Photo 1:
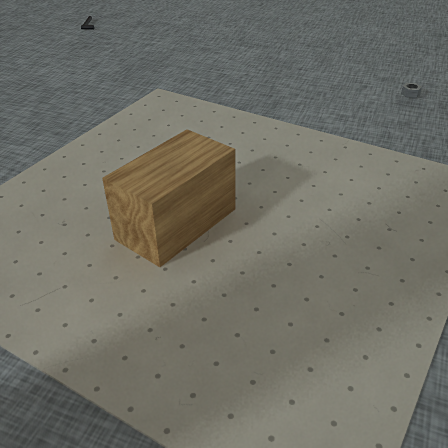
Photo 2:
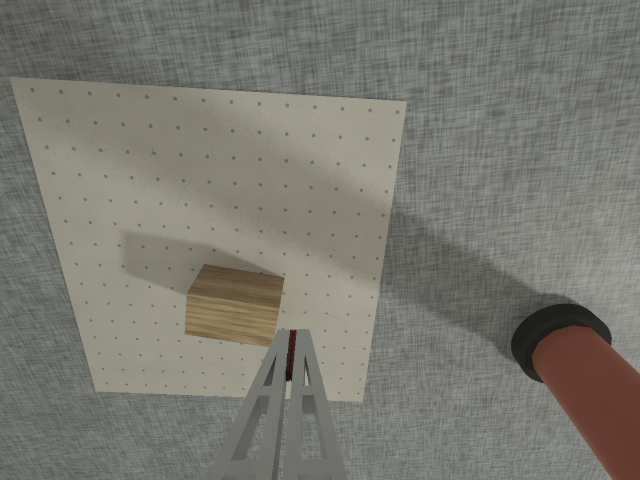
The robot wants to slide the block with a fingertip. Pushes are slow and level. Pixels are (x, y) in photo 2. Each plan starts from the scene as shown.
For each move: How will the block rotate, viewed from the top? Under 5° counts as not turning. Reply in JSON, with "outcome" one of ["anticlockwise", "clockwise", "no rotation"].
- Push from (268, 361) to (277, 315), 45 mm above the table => {"outcome": "anticlockwise"}
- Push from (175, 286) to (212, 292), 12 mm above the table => {"outcome": "no rotation"}
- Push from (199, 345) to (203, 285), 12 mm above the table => {"outcome": "clockwise"}
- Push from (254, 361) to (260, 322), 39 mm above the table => {"outcome": "anticlockwise"}
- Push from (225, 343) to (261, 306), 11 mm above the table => {"outcome": "anticlockwise"}
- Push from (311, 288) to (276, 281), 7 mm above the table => {"outcome": "anticlockwise"}
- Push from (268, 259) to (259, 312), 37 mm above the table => {"outcome": "clockwise"}
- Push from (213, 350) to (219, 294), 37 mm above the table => {"outcome": "clockwise"}
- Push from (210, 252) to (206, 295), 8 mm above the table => {"outcome": "anticlockwise"}
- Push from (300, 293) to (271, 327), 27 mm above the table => {"outcome": "clockwise"}
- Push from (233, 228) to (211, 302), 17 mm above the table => {"outcome": "anticlockwise"}
